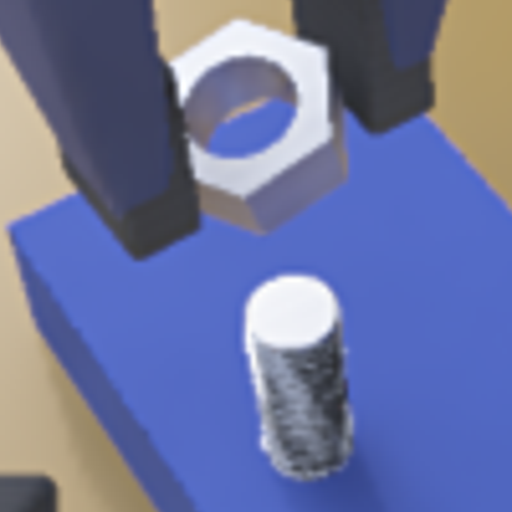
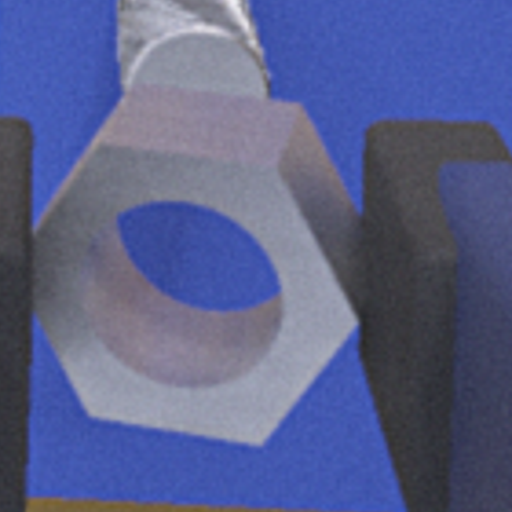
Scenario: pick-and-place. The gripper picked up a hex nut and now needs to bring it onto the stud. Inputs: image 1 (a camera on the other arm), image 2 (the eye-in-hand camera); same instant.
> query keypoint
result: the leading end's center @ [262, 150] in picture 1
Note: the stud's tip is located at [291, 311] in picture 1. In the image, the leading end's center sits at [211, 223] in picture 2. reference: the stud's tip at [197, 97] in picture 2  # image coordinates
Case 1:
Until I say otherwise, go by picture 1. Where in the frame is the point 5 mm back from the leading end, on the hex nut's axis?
[249, 124]
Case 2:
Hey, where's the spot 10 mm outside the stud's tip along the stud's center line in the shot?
[283, 249]
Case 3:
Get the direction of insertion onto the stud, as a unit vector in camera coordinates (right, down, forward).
[0.01, 0.66, 0.75]
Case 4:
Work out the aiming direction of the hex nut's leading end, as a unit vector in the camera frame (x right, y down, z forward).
[0.14, 0.46, 0.88]
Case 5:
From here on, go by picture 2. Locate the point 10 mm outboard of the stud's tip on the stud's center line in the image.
[206, 145]
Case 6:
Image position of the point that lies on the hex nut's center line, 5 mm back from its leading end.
[193, 264]
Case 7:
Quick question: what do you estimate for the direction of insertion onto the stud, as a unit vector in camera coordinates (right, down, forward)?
[0.03, -0.16, 0.99]
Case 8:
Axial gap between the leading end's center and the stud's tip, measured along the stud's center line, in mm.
24.8 mm
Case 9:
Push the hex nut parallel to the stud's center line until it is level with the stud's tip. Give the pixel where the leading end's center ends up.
[188, 93]
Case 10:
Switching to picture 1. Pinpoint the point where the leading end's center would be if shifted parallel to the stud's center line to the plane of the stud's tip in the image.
[285, 312]
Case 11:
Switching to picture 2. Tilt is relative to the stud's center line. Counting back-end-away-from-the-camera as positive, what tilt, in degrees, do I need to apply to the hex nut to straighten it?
-4 degrees
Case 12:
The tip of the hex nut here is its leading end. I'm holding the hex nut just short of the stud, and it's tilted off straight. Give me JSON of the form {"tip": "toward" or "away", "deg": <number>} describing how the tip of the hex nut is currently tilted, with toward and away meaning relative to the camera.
{"tip": "toward", "deg": 4}
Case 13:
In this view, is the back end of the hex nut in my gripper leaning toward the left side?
Yes
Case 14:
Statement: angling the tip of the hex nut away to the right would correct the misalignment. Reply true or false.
false
